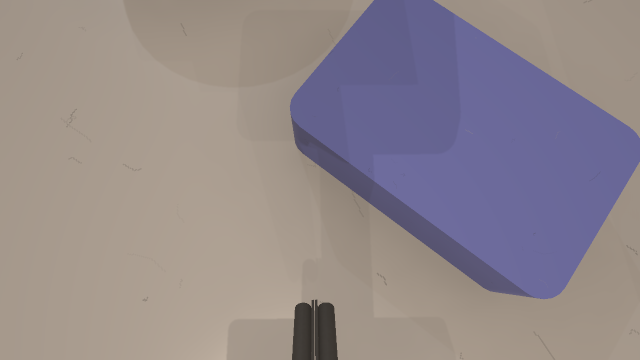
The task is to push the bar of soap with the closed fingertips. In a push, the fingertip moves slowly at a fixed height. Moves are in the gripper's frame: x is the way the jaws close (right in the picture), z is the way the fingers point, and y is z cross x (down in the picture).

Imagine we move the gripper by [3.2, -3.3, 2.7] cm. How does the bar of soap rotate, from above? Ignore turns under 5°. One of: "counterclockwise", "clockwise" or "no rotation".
no rotation
